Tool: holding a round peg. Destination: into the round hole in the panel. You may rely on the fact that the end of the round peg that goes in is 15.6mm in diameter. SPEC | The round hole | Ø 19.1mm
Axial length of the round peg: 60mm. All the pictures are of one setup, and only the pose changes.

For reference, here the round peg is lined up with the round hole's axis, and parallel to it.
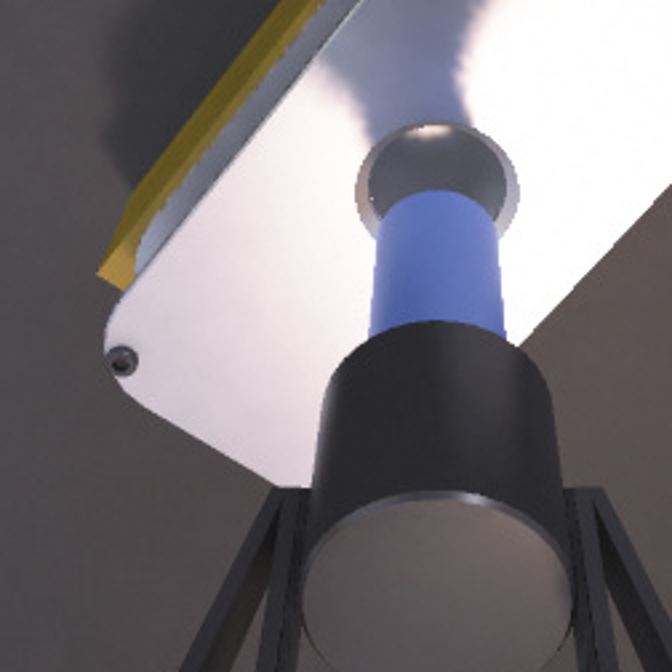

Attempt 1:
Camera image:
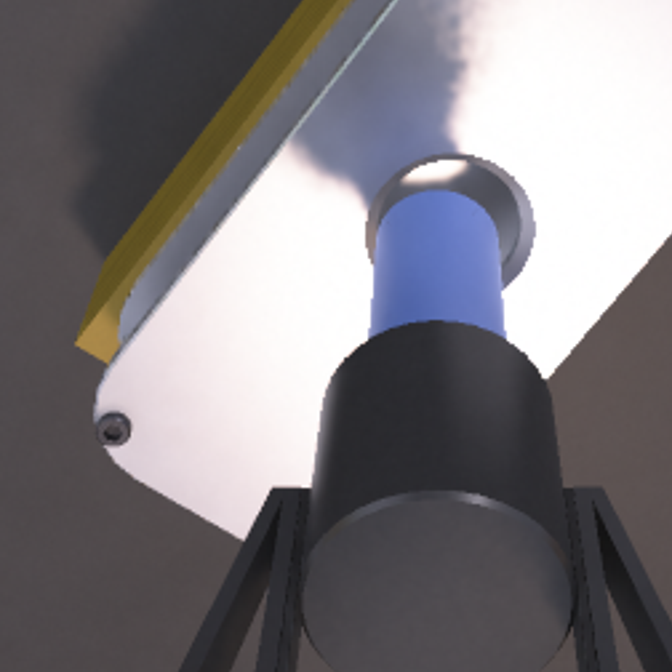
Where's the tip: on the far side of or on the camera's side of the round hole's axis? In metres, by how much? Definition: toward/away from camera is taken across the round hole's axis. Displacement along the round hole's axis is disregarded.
0.0015 m to the camera's side

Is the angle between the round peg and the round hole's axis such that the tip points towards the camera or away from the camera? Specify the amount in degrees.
4 degrees towards
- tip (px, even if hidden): (437, 236)
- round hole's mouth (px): (450, 233)

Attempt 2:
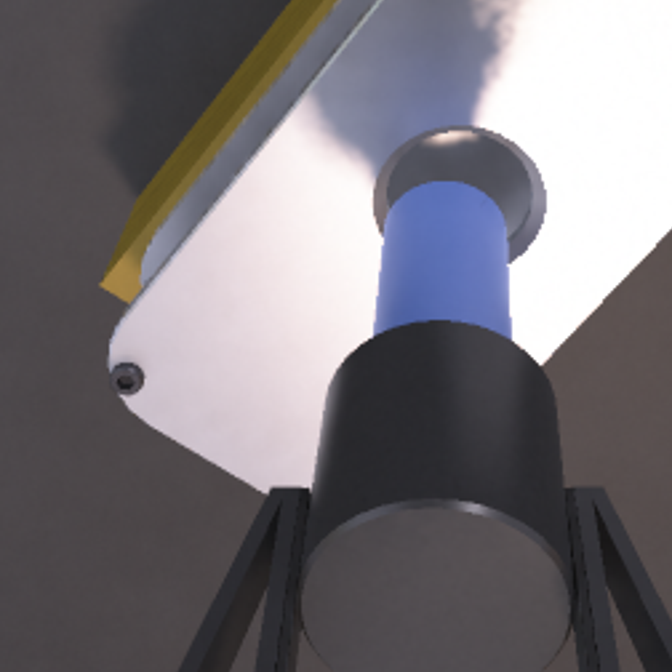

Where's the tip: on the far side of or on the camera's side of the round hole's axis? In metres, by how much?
0.0018 m to the far side

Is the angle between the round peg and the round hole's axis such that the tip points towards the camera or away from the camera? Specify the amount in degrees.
2 degrees towards
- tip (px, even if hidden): (445, 225)
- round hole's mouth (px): (459, 203)

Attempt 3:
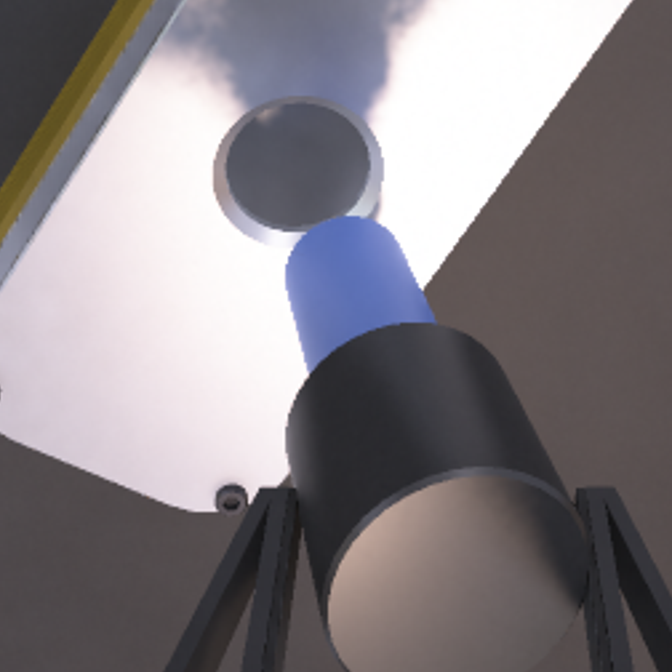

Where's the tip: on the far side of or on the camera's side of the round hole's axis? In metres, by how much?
0.0095 m to the far side

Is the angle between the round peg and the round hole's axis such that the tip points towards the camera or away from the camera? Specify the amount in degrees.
3 degrees away
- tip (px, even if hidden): (342, 264)
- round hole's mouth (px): (298, 174)
